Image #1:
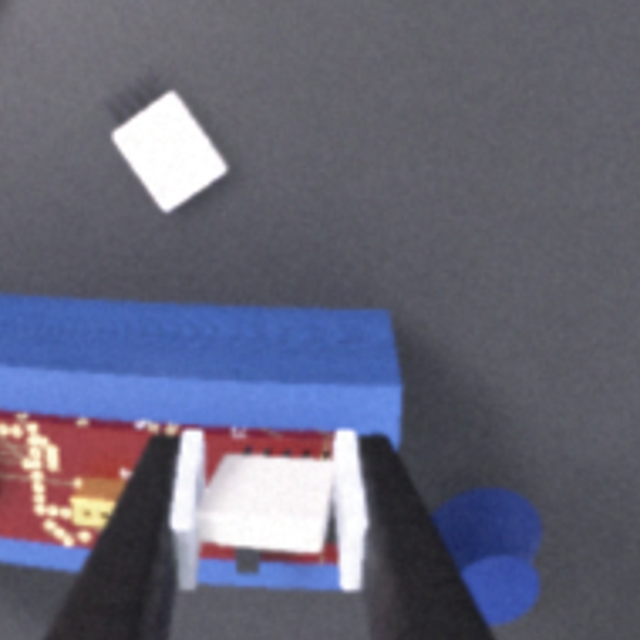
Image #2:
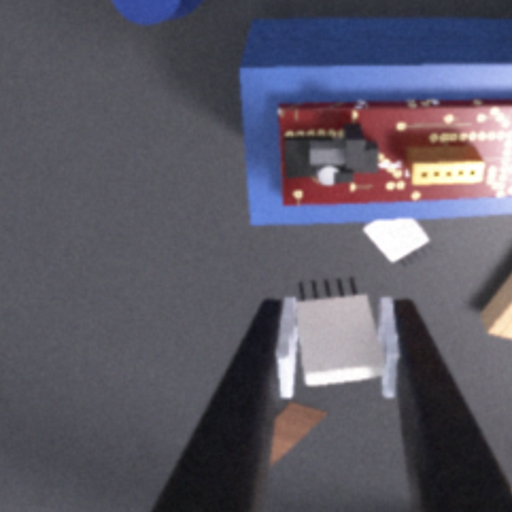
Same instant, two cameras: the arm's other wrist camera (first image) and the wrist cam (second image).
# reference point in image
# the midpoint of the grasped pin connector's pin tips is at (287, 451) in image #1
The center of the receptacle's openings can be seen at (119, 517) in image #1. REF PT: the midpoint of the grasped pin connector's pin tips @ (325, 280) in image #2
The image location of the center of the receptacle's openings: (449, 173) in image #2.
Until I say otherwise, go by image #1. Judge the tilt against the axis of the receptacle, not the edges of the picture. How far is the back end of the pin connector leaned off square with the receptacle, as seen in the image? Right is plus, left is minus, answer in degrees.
-6.1°
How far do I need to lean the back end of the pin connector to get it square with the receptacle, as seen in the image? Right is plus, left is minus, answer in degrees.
6.1°
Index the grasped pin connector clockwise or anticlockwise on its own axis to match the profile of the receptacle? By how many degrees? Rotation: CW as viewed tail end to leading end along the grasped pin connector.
0.4° clockwise
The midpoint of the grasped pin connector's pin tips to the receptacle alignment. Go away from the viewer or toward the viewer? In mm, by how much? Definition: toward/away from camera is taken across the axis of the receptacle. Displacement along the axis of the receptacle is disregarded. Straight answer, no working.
24 mm away
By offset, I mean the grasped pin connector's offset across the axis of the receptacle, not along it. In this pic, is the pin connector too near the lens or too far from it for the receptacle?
Too near
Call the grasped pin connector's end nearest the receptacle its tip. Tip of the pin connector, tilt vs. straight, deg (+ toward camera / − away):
-2.9°
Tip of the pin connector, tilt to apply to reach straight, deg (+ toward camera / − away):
2.9°
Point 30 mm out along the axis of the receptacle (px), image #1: (66, 636)
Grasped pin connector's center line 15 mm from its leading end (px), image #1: (269, 500)
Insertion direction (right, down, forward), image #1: [0.07, -0.12, 0.99]
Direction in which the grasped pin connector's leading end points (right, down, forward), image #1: [0.16, -0.04, 0.99]
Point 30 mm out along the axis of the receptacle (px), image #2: (492, 268)
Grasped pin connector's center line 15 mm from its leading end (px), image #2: (337, 338)
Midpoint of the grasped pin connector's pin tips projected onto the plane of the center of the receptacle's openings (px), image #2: (323, 250)
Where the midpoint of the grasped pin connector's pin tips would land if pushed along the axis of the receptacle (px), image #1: (291, 420)
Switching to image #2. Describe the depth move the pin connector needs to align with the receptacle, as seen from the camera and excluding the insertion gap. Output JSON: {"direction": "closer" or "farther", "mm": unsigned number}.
{"direction": "closer", "mm": 11}
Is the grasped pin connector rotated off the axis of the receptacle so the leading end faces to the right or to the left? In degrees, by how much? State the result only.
3.8° left
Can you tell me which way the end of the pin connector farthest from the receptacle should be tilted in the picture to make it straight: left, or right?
Left
